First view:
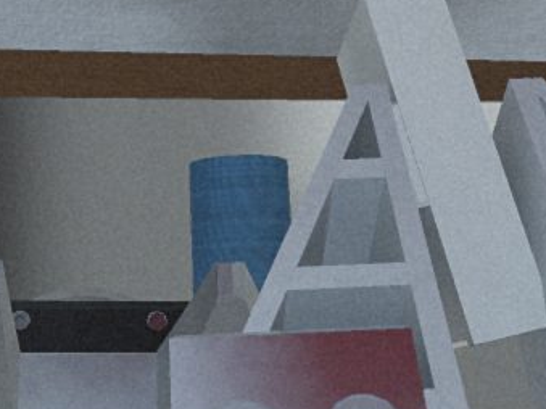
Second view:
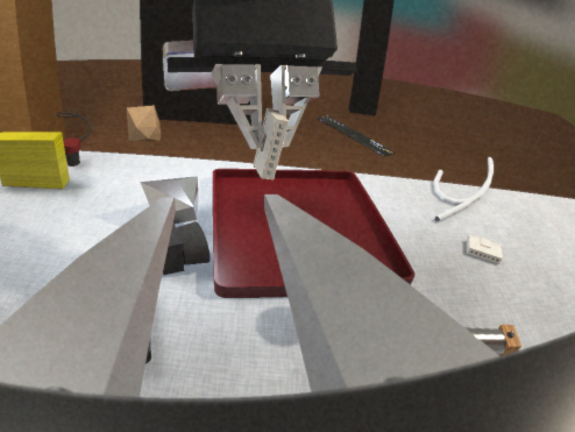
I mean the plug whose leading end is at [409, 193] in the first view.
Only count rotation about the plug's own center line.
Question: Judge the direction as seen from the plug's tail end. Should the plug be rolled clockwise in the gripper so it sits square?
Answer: Yes
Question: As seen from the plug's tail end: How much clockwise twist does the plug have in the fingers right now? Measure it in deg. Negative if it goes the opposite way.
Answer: -11
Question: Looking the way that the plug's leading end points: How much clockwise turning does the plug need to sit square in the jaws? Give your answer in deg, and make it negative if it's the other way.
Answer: 11
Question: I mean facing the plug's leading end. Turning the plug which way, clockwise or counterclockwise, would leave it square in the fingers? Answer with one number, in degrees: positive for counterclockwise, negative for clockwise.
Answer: 11
